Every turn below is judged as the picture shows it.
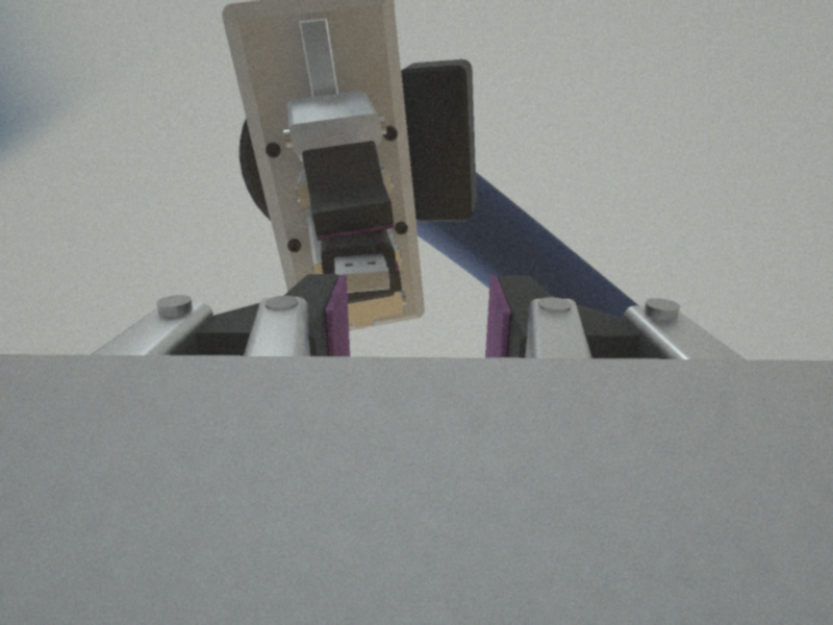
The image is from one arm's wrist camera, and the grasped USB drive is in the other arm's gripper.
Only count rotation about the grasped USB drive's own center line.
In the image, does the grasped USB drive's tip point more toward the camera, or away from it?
Toward

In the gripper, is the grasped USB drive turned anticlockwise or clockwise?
Clockwise
